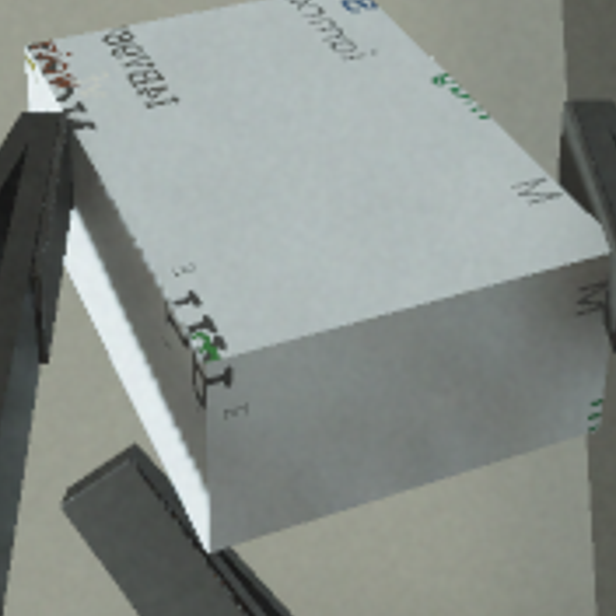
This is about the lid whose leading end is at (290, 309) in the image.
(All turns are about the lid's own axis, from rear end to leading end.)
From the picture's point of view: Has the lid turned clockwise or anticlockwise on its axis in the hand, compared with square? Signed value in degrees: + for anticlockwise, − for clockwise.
22
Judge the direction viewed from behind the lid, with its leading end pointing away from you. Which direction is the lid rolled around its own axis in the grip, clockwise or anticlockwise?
anticlockwise
